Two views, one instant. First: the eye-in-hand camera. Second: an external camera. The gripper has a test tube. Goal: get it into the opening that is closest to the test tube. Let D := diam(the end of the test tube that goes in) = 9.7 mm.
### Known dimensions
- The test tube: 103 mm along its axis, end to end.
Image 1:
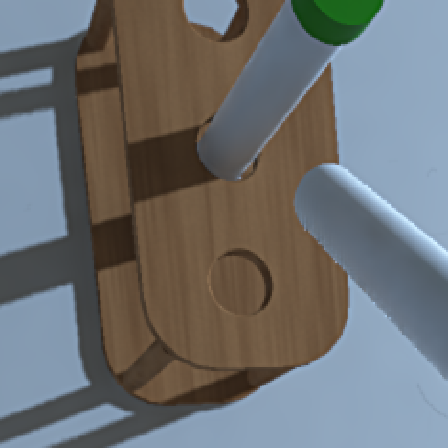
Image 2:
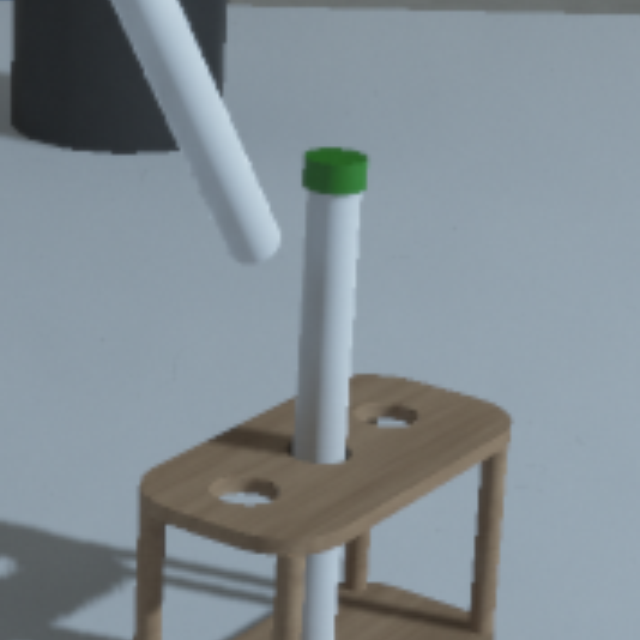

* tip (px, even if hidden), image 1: (324, 198)
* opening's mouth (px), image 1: (240, 282)
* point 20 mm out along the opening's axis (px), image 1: (274, 252)
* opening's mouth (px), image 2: (245, 490)
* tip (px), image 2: (255, 246)
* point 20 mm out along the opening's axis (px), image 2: (250, 384)
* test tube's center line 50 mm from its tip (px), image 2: (157, 29)
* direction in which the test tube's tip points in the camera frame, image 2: [0.35, 0.73, 0.59]
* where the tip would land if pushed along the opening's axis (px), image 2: (243, 488)
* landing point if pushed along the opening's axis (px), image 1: (237, 280)
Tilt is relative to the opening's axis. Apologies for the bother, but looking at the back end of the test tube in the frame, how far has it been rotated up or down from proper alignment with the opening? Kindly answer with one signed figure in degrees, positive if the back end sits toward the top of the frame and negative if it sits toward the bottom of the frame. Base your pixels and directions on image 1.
-32.3°
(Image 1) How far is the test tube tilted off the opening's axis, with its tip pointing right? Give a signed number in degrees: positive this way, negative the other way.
1.4
